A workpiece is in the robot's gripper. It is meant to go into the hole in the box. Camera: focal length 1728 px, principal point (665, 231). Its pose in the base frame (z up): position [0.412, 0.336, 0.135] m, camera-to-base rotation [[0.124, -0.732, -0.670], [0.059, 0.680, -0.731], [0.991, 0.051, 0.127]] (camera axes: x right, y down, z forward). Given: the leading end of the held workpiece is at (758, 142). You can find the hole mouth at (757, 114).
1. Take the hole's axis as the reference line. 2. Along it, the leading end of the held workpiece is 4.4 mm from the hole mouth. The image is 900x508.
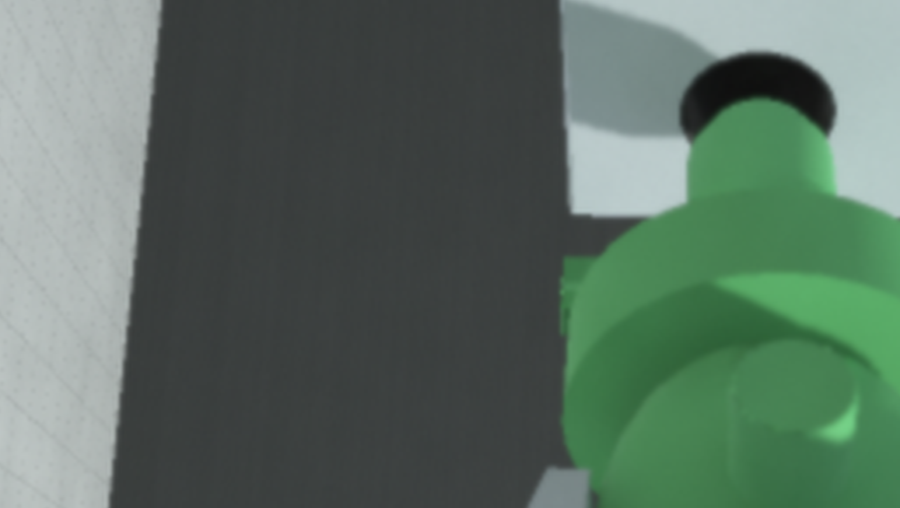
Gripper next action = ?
It's lined up and straight, so guide it straight in.

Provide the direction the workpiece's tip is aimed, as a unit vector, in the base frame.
[0.00, -1.00, 0.07]

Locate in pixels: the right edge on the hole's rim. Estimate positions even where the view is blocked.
(829, 110)

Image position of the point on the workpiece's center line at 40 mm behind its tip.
(773, 450)

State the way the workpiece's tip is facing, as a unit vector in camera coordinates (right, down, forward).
[0.01, -0.67, 0.74]

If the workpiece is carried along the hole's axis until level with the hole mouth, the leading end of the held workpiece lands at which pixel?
(757, 114)

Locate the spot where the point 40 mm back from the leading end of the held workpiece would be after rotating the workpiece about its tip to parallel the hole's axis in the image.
(773, 450)
